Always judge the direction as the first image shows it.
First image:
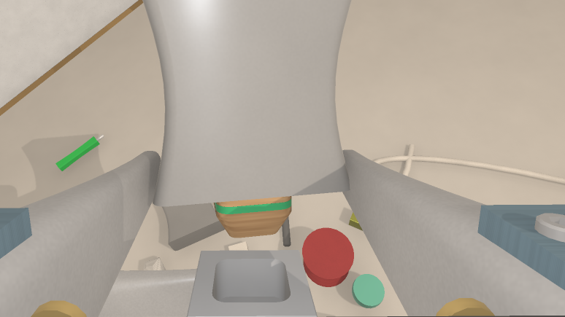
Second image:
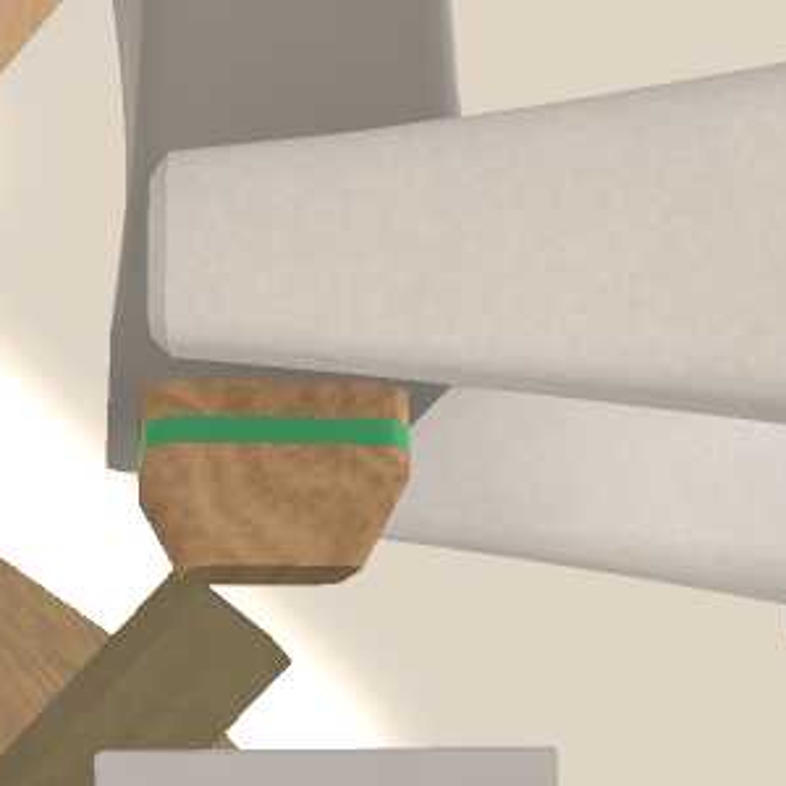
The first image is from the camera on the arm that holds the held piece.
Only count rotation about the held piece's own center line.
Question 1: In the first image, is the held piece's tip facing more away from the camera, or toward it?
away
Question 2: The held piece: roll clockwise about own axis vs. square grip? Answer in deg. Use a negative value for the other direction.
-9
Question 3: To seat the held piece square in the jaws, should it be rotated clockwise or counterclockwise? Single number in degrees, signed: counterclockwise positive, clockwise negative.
-9
